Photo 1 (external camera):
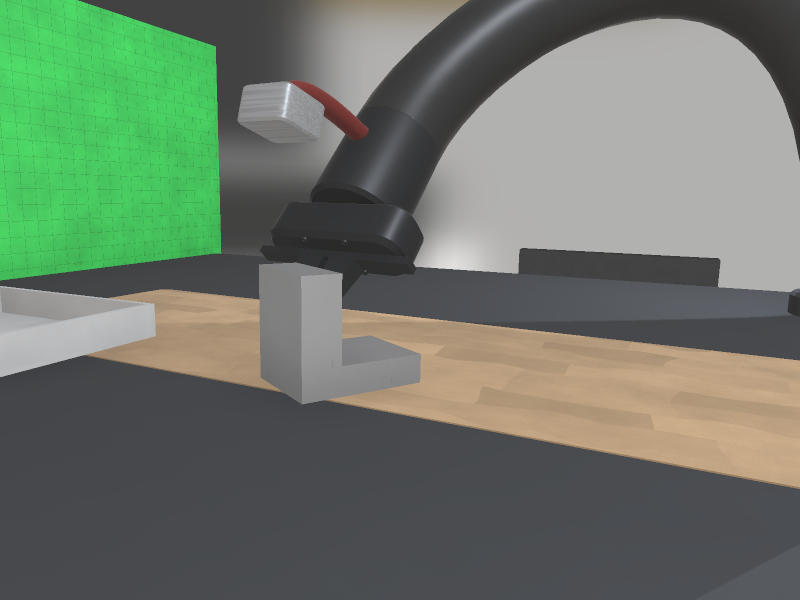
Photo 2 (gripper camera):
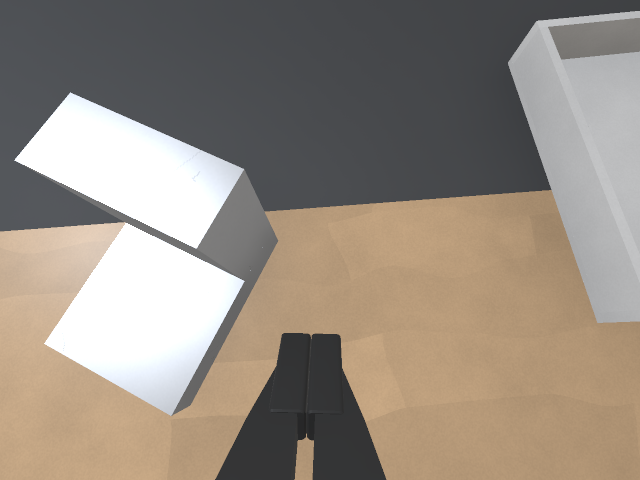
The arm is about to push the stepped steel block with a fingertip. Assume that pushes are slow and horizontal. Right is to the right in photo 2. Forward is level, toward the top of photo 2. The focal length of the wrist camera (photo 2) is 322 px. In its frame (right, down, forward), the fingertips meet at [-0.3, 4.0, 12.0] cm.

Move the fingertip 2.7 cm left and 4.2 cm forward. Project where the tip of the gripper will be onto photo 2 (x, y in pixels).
[245, 239]

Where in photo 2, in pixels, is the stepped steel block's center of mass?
[172, 251]

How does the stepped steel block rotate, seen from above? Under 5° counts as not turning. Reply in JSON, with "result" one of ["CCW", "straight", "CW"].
{"result": "CCW"}
